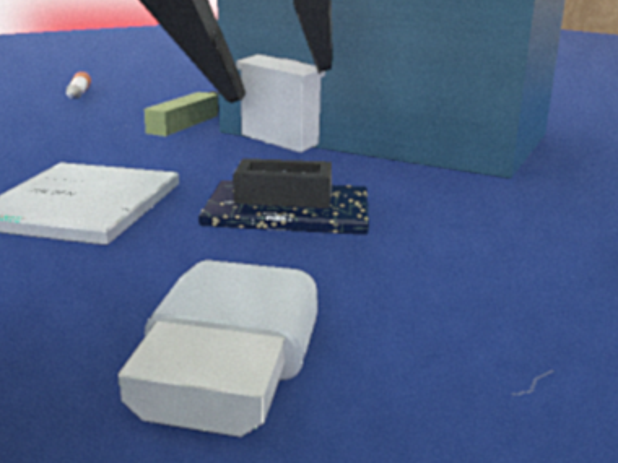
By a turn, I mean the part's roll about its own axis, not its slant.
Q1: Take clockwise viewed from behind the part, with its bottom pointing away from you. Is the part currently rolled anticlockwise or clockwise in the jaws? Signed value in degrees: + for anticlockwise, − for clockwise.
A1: -31.4

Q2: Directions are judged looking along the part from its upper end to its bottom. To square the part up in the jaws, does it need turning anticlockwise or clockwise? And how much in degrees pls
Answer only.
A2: anticlockwise, 31.4°

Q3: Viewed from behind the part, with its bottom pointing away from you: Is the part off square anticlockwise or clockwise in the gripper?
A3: clockwise

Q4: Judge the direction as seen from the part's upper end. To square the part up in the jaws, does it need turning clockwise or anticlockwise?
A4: anticlockwise
